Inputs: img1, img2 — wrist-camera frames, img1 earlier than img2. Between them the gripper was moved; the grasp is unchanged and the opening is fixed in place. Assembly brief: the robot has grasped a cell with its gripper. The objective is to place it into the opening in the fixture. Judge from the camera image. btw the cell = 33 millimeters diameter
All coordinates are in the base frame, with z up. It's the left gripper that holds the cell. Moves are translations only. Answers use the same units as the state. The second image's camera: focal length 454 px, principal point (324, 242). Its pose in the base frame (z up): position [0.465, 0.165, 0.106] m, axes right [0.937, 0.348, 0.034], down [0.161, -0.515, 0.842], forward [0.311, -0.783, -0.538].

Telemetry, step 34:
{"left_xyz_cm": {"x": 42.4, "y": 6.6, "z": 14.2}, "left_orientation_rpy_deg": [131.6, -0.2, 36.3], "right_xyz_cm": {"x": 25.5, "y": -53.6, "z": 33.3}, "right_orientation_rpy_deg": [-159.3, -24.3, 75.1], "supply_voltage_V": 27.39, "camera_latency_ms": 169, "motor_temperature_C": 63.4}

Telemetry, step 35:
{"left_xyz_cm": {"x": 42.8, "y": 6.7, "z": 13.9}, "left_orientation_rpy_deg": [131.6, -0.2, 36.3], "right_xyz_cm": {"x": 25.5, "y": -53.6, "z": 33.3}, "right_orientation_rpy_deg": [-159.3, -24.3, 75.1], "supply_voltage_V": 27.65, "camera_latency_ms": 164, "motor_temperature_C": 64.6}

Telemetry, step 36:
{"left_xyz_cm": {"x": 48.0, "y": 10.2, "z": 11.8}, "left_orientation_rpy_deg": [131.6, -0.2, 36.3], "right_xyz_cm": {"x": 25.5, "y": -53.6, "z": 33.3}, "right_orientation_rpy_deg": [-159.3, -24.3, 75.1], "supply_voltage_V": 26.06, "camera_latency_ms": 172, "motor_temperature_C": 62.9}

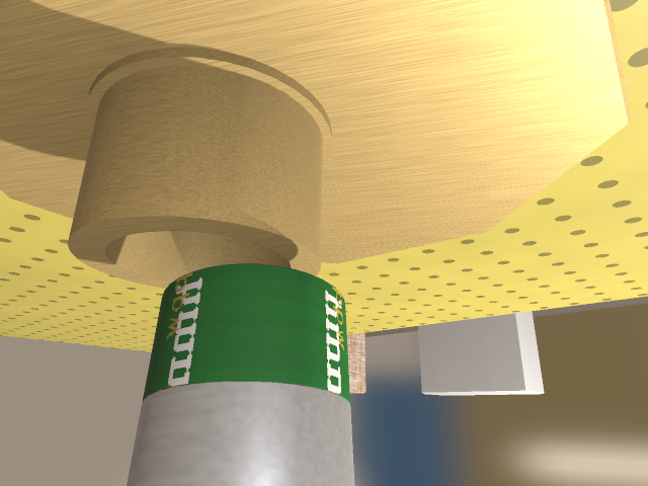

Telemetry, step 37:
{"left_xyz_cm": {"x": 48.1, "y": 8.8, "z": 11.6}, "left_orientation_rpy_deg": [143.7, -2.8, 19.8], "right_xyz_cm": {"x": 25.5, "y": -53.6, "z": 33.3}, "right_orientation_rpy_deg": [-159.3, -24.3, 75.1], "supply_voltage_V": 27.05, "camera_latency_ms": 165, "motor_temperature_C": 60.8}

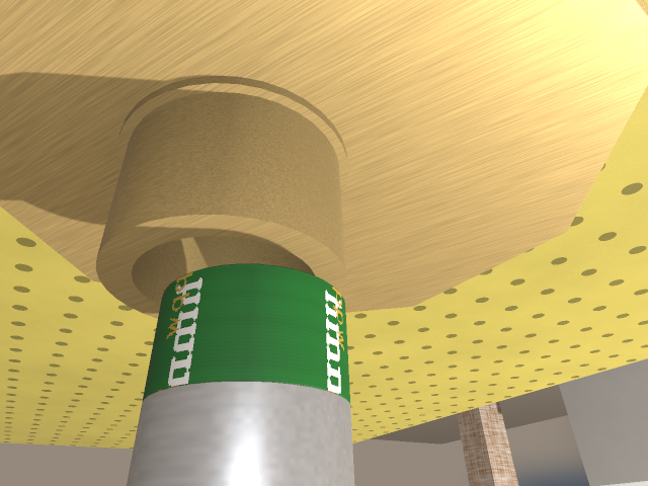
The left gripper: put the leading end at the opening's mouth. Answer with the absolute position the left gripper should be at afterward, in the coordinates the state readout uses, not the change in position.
{"x": 47.6, "y": 8.3, "z": 11.0}
